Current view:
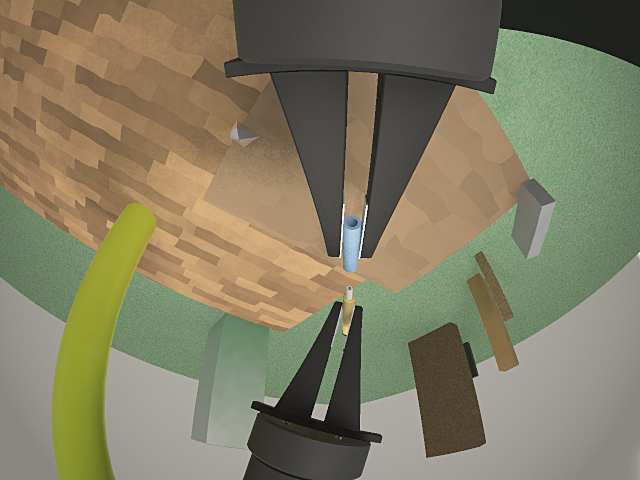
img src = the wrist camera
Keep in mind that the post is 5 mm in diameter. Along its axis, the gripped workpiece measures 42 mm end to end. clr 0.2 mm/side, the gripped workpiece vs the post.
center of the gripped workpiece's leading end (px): (350, 266)
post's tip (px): (349, 288)
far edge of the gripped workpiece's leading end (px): (350, 260)
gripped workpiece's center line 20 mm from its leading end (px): (350, 248)
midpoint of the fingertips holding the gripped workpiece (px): (349, 253)
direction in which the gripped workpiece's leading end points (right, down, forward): [0.07, 0.59, 0.81]
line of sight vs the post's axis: 26°
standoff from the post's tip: 22.6 mm
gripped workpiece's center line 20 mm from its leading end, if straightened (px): (350, 247)
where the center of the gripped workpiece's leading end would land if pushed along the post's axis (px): (349, 283)
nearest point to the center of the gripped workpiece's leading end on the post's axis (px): (350, 271)

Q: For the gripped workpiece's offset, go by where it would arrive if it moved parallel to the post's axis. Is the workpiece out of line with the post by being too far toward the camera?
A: No

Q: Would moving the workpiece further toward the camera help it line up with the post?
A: Yes

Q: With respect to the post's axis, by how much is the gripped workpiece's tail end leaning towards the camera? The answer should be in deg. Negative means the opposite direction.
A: +1
